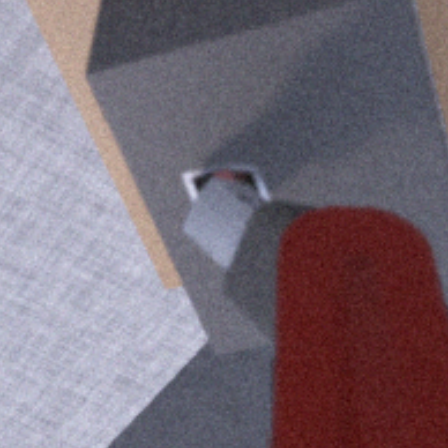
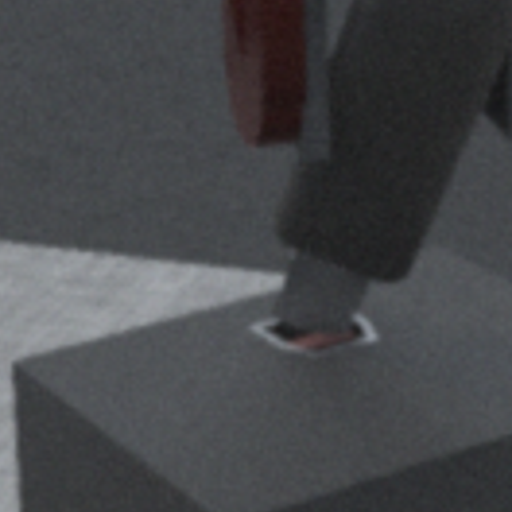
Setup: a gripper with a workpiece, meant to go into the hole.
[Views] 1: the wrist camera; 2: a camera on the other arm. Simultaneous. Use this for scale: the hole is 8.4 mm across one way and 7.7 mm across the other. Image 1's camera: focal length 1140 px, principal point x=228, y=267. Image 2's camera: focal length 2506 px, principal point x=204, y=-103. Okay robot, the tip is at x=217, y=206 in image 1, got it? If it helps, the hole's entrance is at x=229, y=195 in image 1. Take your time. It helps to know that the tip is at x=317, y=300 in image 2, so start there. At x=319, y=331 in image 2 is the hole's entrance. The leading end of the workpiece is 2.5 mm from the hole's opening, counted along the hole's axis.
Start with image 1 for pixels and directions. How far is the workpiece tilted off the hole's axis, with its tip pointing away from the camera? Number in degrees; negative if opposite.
+8
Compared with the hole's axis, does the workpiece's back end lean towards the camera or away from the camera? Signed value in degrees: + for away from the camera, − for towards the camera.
-8
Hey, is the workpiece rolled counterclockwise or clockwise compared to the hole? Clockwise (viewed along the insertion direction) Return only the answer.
Counterclockwise
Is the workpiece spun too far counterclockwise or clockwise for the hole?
Counterclockwise
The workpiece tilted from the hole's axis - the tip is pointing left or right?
Left
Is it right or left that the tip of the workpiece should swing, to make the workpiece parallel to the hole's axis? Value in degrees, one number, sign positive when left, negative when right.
-32
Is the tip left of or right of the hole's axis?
Left
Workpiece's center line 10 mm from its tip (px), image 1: x=262, y=243
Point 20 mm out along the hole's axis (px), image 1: x=226, y=305
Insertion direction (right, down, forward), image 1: [0.02, -0.66, 0.75]
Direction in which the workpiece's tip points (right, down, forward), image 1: [-0.53, -0.48, 0.70]
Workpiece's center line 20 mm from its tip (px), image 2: x=370, y=167
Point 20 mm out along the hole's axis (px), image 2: x=315, y=127
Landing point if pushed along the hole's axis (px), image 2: x=317, y=325
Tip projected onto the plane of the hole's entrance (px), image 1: x=218, y=194
